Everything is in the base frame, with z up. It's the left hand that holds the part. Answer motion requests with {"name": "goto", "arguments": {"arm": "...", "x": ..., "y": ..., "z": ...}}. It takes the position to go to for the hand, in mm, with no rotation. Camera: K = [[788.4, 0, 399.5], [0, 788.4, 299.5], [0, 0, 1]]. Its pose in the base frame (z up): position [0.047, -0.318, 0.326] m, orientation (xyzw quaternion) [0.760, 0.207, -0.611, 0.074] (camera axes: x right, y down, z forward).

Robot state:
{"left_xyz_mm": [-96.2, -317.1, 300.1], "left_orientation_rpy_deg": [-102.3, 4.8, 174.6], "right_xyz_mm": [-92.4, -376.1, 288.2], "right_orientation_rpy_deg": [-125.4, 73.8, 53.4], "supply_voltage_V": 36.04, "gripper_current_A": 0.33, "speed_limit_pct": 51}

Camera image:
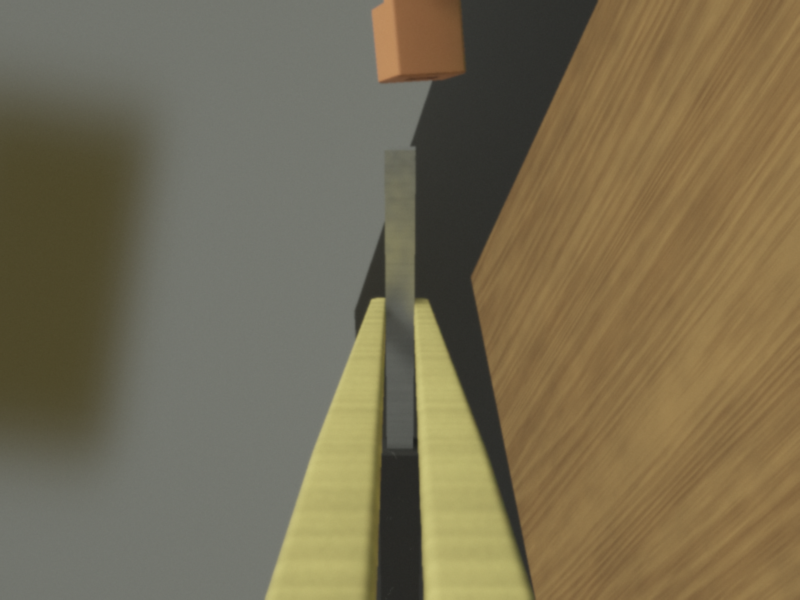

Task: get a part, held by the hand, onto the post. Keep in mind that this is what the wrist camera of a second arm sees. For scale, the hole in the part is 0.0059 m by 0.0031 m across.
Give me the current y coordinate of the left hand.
-317.1 mm
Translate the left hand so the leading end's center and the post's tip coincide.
{"name": "goto", "arguments": {"arm": "left", "x": -96.5, "y": -329.6, "z": 301.0}}
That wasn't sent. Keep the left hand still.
{"name": "goto", "arguments": {"arm": "left", "x": -96.2, "y": -317.1, "z": 300.1}}
